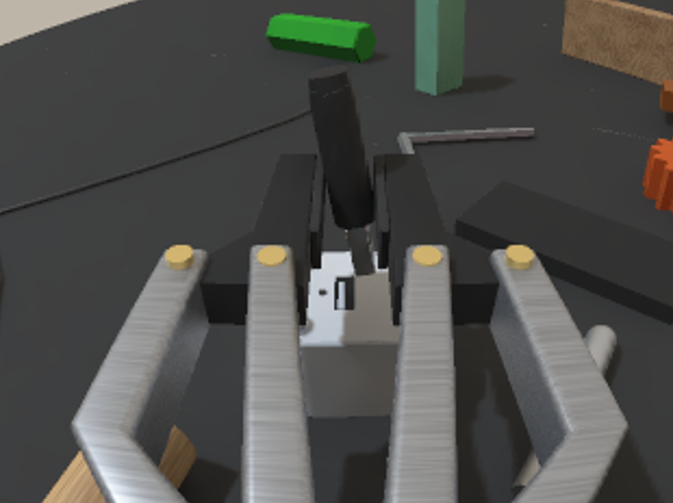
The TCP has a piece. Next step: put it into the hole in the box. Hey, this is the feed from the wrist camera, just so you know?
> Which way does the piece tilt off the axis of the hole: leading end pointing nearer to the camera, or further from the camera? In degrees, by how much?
9° nearer

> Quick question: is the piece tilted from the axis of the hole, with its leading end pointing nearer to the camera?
Yes

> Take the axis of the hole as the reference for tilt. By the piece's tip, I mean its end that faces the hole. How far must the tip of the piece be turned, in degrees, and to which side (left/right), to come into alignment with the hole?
8 degrees, left

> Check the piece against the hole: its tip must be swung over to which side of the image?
Left

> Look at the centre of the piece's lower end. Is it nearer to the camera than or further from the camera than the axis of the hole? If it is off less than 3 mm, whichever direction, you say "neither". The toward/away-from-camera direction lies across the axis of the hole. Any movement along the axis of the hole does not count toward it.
neither

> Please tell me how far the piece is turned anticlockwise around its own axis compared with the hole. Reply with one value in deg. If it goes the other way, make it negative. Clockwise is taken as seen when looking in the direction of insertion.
0

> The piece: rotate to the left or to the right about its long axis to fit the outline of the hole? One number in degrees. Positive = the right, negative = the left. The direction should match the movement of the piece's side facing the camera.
0

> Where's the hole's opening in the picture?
[344, 292]

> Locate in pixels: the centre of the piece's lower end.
[365, 262]

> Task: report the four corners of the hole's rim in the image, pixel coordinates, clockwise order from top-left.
[335, 276], [354, 275], [355, 309], [333, 310]

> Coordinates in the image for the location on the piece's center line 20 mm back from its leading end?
[349, 181]

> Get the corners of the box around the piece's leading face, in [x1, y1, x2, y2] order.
[355, 248, 375, 277]

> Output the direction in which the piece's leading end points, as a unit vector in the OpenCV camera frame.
[0.18, 0.92, 0.36]

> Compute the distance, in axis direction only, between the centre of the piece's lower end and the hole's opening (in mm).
9.4

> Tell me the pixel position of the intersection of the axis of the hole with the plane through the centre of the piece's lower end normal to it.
[342, 261]

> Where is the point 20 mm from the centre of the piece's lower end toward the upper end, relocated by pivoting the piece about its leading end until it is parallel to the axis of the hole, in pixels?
[362, 186]

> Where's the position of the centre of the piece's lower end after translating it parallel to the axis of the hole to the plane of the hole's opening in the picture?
[365, 293]
